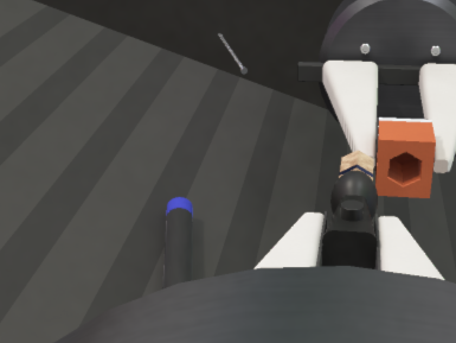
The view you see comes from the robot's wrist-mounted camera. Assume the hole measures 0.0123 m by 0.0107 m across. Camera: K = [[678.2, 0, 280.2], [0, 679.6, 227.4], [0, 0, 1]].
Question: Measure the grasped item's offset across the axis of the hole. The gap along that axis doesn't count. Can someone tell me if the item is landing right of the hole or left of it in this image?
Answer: It's landing left of it.

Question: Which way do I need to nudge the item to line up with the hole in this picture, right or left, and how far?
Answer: Right, 15.3 mm

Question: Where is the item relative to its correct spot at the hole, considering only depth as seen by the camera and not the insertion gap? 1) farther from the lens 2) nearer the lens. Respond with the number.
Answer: 2

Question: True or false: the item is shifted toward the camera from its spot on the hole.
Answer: True
